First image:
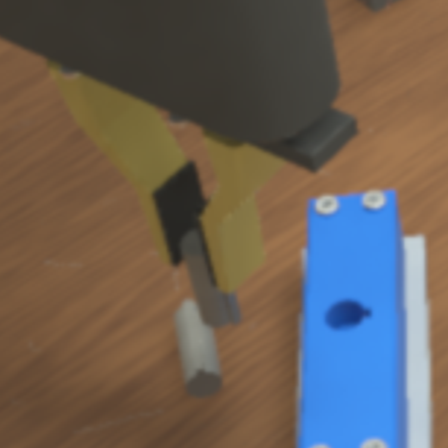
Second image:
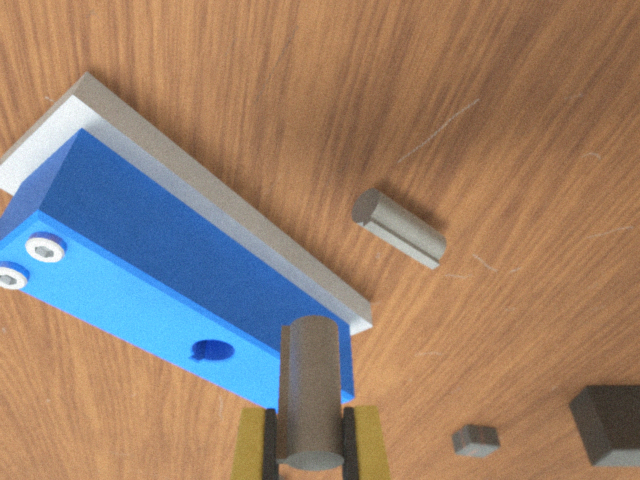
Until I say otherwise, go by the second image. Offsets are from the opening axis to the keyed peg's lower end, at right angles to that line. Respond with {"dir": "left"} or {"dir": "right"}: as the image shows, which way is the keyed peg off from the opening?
{"dir": "right"}
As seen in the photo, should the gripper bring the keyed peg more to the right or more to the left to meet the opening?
It should bring it more to the left.
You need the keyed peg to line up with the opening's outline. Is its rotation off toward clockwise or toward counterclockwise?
It's off toward clockwise.
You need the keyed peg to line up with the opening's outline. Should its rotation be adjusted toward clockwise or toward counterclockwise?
It should be adjusted toward counterclockwise.
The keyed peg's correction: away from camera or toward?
Away from the camera.
